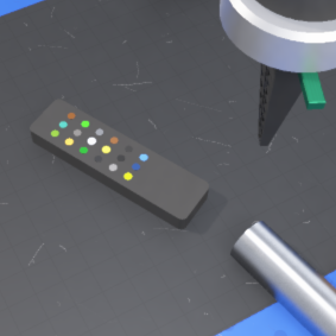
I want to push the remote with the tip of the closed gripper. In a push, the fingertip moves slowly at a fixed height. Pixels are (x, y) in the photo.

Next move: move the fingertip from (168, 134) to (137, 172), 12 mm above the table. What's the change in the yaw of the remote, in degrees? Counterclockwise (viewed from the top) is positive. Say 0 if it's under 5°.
-17

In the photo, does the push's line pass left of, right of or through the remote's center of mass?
Right of it

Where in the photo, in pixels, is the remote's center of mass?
(117, 161)

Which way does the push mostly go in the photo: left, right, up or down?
down
